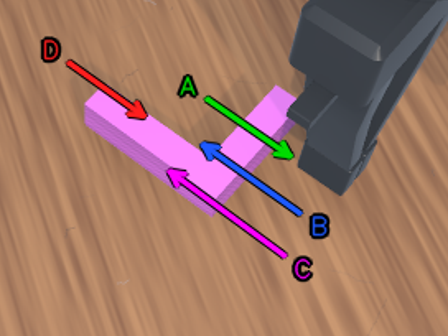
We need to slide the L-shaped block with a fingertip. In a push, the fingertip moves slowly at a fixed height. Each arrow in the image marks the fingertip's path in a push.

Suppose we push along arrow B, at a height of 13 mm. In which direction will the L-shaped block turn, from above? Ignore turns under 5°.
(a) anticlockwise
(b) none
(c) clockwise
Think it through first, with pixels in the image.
The push goes from (299, 213) to (203, 145).
In the image, it goes mostly left.
The center of mass is at (196, 145).
The push's line passes through the center of mass.
Pushing left, through the center of mass, slides it with almost no turn.
Answer: b
